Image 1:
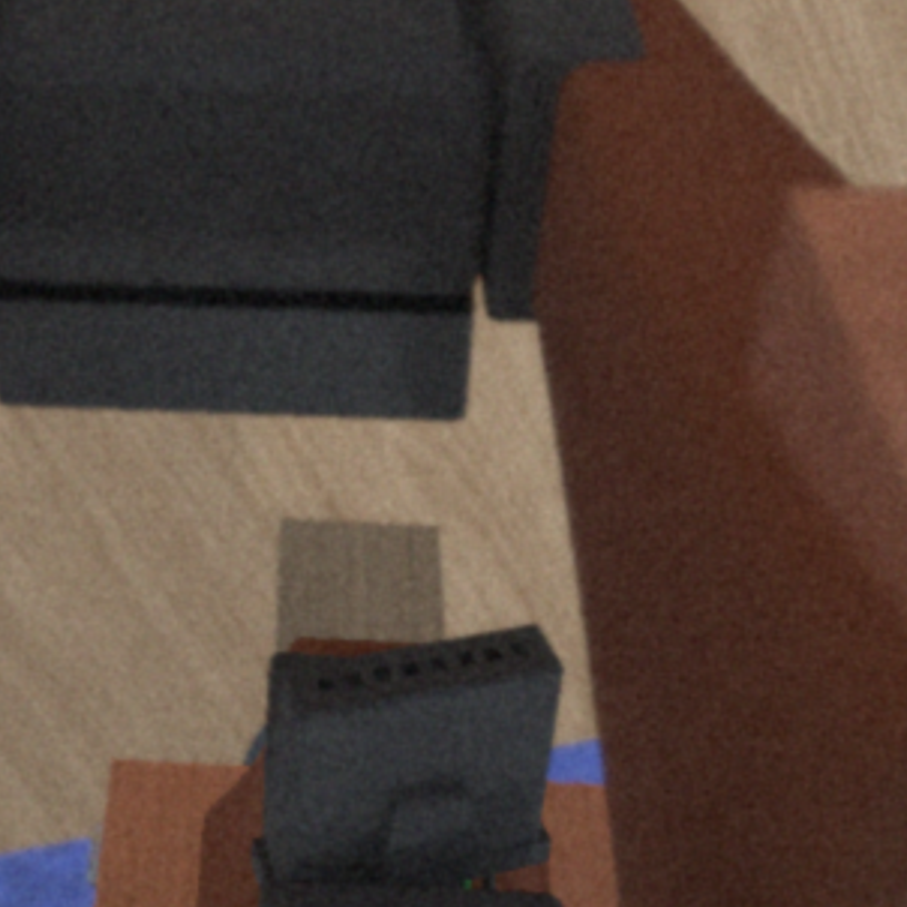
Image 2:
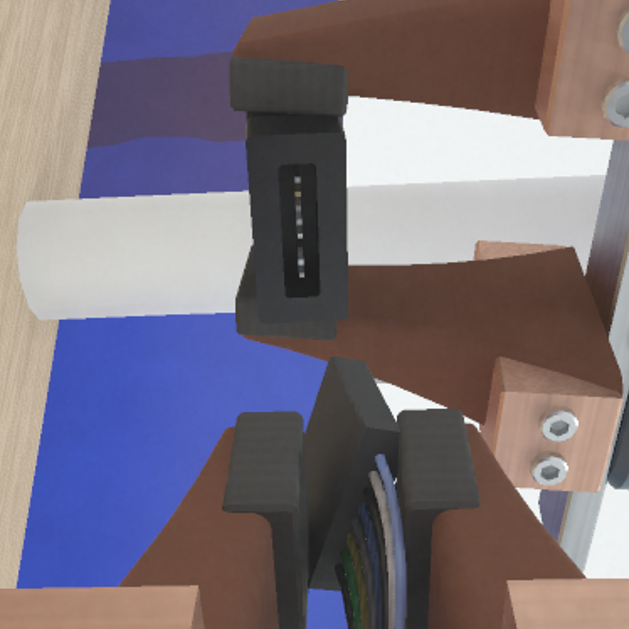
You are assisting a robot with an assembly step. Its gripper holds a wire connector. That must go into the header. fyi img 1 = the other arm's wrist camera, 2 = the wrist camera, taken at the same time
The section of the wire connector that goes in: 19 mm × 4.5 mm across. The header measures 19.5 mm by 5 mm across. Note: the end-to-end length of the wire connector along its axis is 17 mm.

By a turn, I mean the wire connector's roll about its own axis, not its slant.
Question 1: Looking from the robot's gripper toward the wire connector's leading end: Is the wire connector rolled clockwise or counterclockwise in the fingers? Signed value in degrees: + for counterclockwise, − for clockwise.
-18
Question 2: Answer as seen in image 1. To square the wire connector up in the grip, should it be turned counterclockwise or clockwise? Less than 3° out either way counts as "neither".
clockwise
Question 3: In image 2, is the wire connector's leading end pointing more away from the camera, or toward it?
away
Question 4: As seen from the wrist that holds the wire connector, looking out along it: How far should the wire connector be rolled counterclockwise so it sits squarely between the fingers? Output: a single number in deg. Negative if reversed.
18
